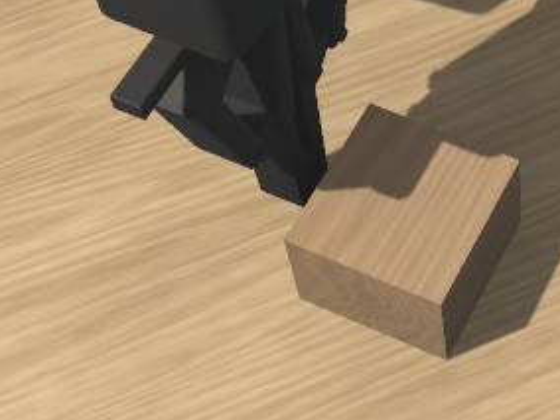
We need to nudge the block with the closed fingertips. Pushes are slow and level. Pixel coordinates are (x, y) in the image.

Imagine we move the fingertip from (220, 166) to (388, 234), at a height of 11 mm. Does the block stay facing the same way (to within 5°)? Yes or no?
Yes
